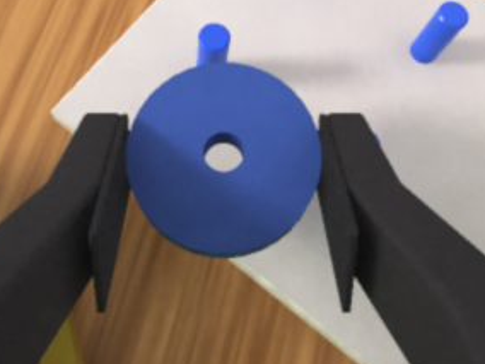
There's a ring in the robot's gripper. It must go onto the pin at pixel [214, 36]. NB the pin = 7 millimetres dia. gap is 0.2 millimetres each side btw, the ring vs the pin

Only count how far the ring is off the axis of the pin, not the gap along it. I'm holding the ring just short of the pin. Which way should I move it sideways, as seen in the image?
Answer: Left.

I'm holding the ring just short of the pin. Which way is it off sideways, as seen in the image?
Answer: Right.

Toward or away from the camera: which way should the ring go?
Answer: Away from the camera

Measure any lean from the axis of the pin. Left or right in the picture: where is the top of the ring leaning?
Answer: Left
